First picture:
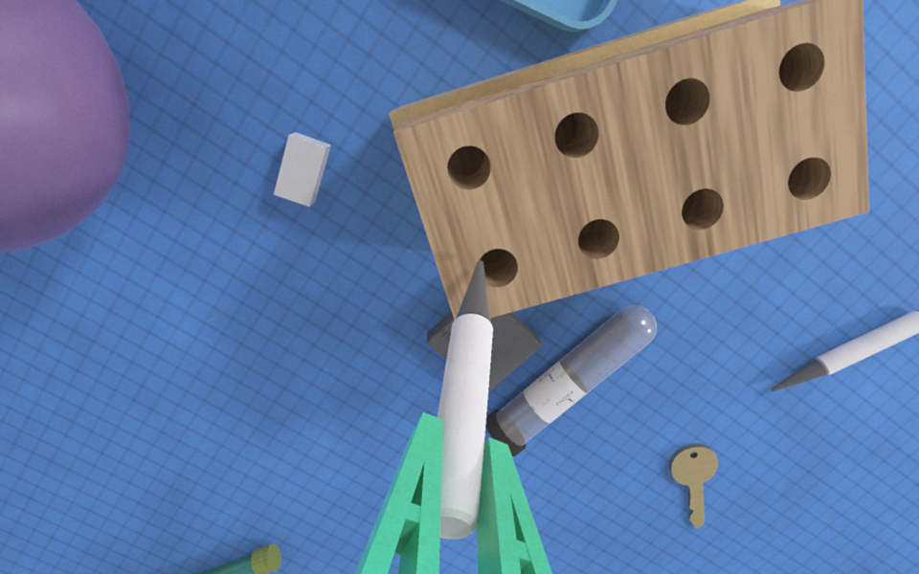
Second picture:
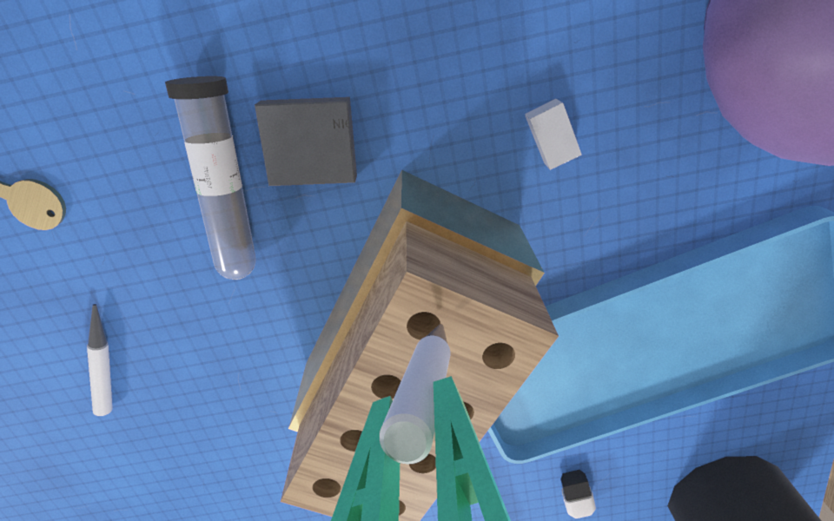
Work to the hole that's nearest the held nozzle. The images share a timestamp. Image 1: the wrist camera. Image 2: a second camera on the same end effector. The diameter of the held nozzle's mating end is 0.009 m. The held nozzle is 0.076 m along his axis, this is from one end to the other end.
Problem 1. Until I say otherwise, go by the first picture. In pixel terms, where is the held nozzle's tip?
(480, 262)
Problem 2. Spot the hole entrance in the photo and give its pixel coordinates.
(497, 268)
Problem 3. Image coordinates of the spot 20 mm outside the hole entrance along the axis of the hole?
(505, 293)
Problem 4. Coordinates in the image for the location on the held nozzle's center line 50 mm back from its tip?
(462, 408)
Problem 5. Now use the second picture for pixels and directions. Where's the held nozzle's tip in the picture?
(440, 326)
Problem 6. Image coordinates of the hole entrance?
(423, 326)
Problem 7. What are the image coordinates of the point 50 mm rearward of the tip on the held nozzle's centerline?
(422, 386)
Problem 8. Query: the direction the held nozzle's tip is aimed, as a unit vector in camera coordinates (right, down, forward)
[0.13, -0.15, 0.98]
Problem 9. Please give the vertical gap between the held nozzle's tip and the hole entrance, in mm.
3.3 mm
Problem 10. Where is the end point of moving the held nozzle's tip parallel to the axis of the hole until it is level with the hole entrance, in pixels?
(440, 321)
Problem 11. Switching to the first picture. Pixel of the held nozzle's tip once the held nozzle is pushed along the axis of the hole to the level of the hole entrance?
(479, 259)
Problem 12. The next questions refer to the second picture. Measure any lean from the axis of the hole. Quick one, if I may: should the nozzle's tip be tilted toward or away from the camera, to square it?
Toward
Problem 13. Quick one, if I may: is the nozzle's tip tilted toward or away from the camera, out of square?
Away
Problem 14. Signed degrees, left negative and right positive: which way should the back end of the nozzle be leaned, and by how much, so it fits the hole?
+7°
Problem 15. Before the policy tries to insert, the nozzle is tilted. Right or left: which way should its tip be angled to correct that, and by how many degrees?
Left, 7 degrees
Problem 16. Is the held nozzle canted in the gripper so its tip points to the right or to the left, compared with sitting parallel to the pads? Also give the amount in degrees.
Right, 1°
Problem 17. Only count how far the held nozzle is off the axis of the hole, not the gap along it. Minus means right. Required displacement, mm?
5.7 mm
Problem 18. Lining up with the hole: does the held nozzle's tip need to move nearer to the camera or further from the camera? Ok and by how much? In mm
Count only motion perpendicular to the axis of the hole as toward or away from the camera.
Further, 1.5 mm
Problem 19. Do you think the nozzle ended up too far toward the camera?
Yes
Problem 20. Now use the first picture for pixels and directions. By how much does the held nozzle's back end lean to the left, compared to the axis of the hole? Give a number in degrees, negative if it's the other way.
12
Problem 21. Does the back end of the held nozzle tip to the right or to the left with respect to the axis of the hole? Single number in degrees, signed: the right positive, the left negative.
-12
